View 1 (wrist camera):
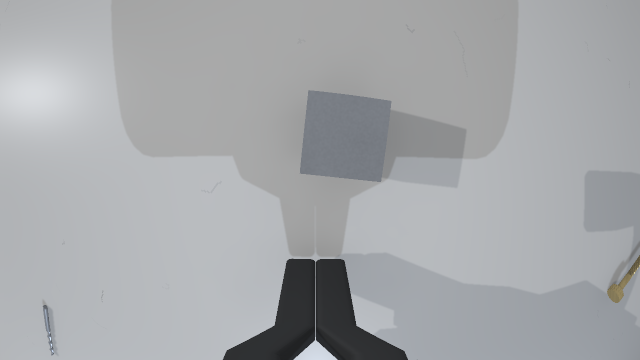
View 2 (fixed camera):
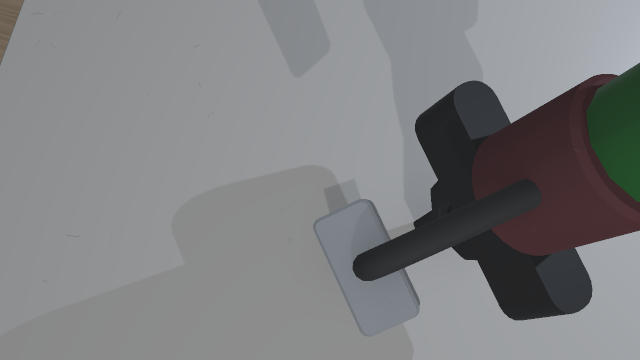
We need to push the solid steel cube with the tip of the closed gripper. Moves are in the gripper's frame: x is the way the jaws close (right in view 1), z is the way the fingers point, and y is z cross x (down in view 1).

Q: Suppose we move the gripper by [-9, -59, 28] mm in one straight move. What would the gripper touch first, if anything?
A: The solid steel cube

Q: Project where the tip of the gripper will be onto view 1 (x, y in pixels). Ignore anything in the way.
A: [286, 76]

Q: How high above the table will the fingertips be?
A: 9 mm

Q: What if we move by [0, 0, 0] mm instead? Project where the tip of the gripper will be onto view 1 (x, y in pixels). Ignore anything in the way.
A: [315, 270]

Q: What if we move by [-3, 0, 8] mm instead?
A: [308, 252]
